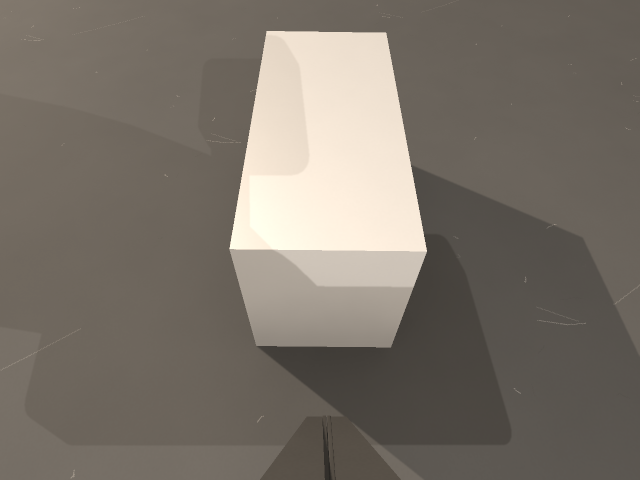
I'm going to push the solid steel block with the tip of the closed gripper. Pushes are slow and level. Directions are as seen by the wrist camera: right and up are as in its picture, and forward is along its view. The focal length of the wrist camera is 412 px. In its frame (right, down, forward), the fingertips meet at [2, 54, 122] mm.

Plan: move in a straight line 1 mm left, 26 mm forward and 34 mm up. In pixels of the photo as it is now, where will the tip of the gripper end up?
[321, 295]

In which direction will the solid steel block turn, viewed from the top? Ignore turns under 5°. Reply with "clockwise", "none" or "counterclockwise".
none

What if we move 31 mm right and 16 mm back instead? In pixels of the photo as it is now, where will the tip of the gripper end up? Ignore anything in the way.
[449, 449]

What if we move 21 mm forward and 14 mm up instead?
[325, 353]
